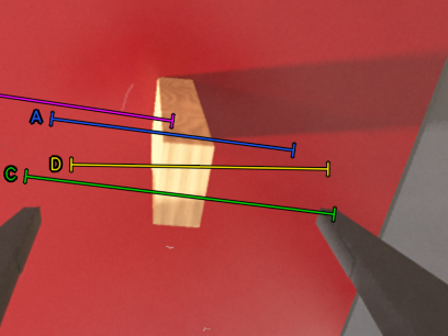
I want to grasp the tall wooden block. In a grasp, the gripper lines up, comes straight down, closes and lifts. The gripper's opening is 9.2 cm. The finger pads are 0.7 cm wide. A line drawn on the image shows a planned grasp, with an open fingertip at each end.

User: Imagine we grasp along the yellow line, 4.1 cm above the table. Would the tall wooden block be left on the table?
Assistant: No.
